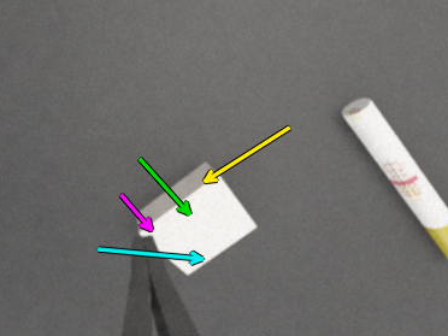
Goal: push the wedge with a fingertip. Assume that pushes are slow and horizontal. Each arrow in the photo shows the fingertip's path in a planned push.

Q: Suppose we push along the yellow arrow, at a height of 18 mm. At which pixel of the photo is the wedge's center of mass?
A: [192, 217]

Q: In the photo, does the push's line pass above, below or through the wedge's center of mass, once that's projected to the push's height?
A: Above it

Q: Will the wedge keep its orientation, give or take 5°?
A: No.
